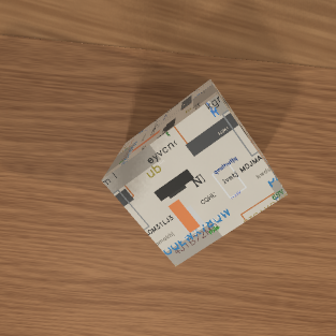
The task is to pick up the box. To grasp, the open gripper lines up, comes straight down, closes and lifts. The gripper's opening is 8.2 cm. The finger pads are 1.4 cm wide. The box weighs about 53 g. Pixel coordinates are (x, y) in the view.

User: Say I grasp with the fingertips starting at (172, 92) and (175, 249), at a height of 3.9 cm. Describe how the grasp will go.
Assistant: It's held firmly, and lifts cleanly.
